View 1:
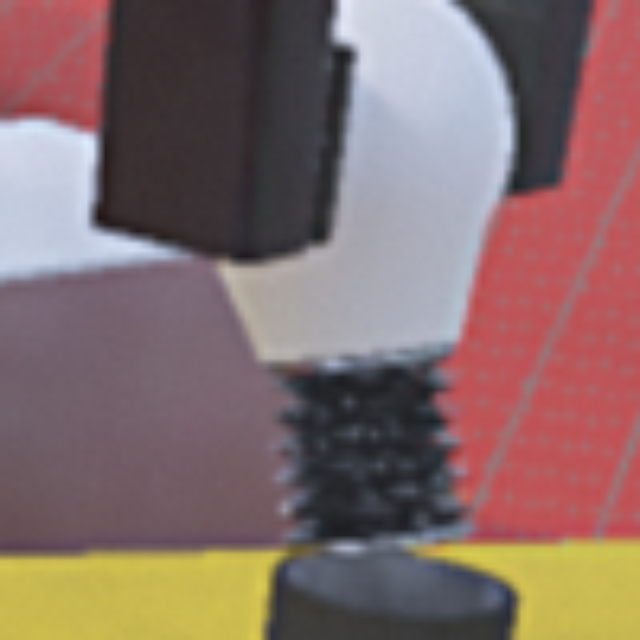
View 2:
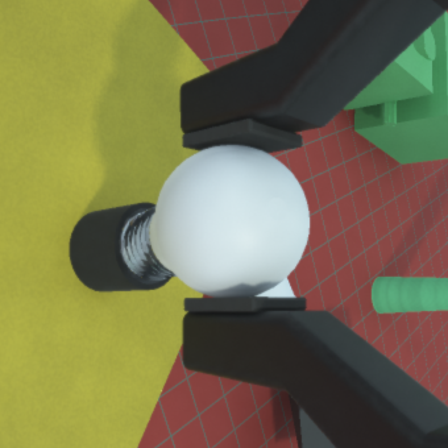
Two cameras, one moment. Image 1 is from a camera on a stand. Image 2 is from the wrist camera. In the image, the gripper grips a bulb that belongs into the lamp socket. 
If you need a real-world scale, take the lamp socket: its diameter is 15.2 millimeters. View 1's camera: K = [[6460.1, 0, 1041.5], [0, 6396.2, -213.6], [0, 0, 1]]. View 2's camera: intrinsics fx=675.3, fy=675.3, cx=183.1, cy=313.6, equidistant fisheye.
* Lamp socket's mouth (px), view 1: (396, 583)
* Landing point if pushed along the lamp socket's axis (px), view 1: (374, 578)
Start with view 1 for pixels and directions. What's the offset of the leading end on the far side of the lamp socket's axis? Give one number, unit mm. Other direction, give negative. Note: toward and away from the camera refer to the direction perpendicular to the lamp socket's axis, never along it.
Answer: 1
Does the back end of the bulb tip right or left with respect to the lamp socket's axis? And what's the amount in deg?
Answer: 13 degrees left
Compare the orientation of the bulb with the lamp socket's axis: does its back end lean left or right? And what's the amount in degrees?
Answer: 13 degrees left
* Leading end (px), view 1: (379, 545)
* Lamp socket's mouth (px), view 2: (148, 246)
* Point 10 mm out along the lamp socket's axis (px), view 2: (184, 242)
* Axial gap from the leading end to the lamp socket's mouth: 2 mm
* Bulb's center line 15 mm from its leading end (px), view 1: (358, 335)
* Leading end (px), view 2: (150, 245)
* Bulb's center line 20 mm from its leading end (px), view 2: (202, 230)
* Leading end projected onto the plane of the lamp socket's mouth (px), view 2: (142, 246)
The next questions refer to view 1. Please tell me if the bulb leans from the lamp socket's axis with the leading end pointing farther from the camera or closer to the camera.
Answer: Closer
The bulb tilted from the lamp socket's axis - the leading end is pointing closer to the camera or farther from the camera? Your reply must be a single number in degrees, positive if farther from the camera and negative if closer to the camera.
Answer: -10
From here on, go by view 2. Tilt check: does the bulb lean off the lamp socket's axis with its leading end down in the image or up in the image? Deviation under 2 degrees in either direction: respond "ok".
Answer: Down
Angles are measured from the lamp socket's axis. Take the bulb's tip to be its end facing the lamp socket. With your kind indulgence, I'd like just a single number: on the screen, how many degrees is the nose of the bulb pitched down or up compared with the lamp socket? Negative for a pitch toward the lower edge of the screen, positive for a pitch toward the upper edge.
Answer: -5°
